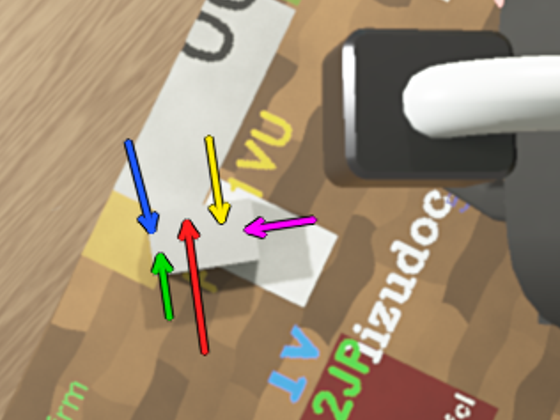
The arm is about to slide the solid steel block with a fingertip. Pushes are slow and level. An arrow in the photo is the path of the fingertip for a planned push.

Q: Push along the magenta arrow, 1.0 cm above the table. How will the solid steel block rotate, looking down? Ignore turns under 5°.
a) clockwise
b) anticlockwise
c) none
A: c
